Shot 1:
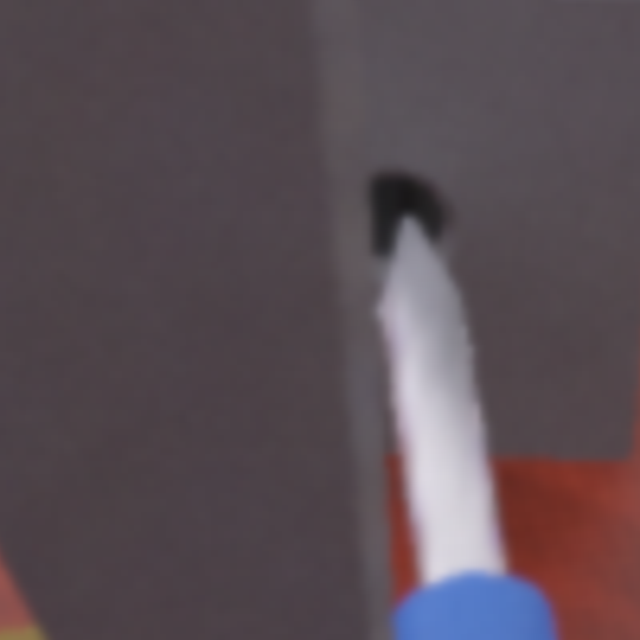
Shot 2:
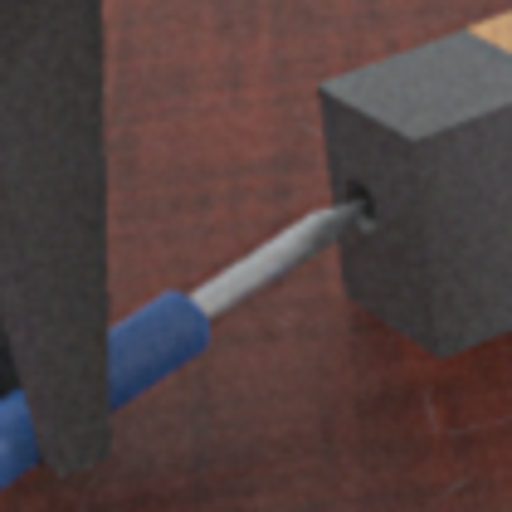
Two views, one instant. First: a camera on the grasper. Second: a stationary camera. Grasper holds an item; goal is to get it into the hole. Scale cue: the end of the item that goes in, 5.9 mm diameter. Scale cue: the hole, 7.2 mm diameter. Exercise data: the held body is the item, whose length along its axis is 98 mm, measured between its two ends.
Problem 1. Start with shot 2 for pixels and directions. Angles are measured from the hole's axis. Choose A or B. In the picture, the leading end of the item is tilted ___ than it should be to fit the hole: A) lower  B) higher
B
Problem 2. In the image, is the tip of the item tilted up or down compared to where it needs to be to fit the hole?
up
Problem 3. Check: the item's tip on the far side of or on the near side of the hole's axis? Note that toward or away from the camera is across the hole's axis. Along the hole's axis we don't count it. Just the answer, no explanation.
near side
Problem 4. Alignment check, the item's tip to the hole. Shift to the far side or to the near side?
far side
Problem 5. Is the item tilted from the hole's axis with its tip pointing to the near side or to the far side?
far side
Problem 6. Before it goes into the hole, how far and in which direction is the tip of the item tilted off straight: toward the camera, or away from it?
3° away from the camera
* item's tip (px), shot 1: [408, 221]
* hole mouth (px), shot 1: [395, 228]
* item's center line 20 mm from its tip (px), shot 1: [438, 420]
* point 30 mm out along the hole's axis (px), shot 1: [379, 492]
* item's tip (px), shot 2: [362, 202]
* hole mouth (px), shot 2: [360, 204]
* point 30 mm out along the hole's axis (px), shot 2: [205, 265]
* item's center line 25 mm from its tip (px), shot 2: [249, 278]
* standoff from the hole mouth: 0.2 mm
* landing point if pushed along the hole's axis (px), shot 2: [363, 202]
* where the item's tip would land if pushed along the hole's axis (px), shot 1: [408, 219]
